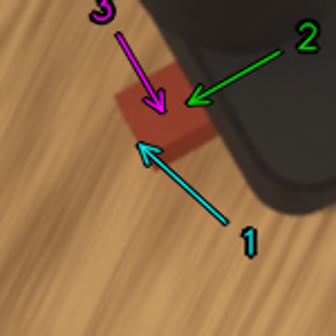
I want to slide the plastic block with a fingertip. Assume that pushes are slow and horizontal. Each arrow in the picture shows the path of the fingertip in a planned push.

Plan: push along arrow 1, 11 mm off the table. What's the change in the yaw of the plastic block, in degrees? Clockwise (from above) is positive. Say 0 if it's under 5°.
34
